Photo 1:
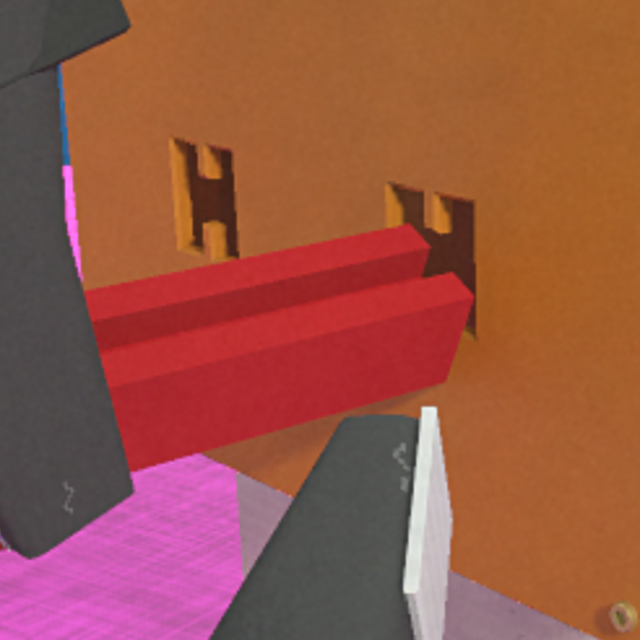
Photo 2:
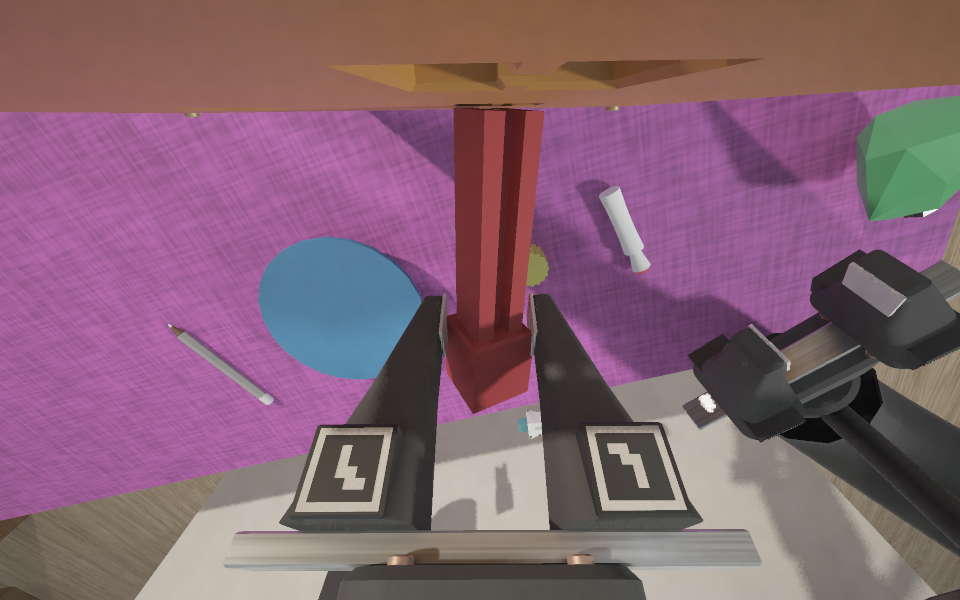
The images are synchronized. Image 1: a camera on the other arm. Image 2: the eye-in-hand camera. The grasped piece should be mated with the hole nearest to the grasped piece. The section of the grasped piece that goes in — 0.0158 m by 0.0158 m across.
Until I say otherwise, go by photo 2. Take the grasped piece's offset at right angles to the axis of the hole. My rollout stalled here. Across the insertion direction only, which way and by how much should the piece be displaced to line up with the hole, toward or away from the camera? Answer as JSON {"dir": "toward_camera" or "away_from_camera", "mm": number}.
{"dir": "toward_camera", "mm": 5.9}
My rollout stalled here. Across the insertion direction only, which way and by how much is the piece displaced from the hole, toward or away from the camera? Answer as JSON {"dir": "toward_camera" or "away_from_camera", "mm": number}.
{"dir": "away_from_camera", "mm": 5.9}
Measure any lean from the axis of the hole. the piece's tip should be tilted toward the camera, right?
no
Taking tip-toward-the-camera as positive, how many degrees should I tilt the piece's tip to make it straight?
-3 degrees
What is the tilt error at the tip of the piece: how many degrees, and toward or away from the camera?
3° toward the camera
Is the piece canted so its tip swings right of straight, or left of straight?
Right
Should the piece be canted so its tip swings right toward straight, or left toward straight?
Left
